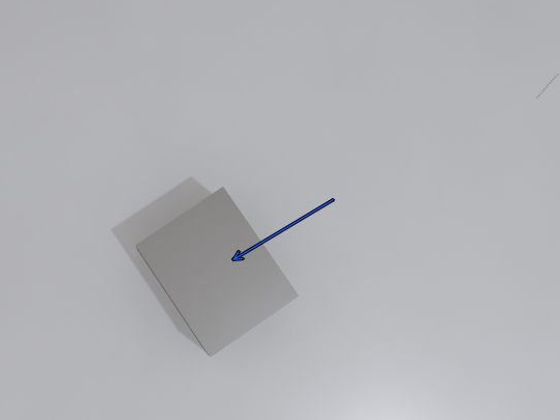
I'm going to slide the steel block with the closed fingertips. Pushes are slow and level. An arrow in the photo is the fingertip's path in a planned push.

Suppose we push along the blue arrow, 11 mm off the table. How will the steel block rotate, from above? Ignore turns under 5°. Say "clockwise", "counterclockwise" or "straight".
straight
